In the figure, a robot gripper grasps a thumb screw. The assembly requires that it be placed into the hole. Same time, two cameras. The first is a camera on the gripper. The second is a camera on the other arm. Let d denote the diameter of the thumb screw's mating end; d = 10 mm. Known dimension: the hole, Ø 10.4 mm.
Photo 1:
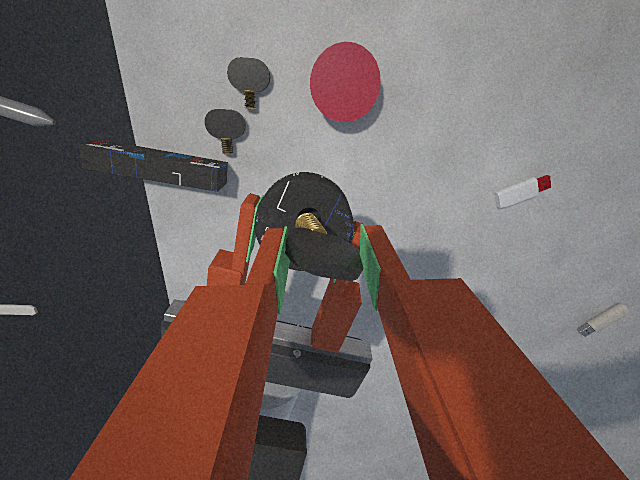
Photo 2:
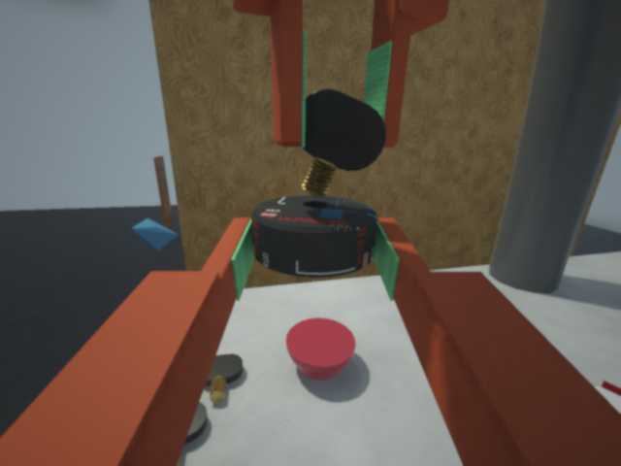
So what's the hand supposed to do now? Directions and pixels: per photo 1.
Swing the thumb screw's rear end 21° to the left and 8° toward the viewer, pivoting on its tip. Shift the thumb screw 1.4 mm to the right. Then guide it straight in.
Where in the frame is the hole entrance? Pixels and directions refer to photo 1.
(309, 218)
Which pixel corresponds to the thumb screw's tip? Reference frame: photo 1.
(305, 222)
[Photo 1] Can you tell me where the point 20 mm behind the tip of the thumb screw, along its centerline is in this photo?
(322, 248)
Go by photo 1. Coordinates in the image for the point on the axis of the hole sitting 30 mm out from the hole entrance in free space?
(307, 249)
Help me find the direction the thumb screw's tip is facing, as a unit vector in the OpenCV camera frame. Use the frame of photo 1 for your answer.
[-0.36, -0.54, 0.76]
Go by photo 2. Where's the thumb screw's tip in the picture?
(312, 192)
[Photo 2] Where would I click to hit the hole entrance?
(316, 204)
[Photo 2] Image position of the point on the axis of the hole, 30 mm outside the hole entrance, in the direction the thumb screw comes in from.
(318, 120)
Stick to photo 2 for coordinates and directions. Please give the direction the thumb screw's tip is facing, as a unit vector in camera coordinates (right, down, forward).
[-0.39, 0.84, 0.37]
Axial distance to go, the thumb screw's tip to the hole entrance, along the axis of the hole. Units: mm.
4.7 mm
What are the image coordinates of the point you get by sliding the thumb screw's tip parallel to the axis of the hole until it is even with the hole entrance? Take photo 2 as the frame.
(312, 204)
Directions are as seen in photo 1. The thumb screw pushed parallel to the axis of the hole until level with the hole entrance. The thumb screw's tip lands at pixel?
(306, 218)
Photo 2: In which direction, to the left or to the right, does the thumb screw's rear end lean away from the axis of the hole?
right
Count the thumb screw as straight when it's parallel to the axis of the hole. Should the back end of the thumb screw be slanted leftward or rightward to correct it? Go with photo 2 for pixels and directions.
It should be slanted leftward.
